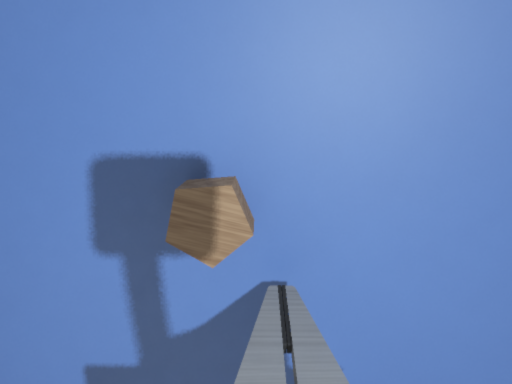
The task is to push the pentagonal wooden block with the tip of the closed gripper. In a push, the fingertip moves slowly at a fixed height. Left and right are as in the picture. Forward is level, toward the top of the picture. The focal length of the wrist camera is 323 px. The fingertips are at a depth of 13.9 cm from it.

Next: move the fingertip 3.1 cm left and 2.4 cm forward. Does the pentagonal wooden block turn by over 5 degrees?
Yes.
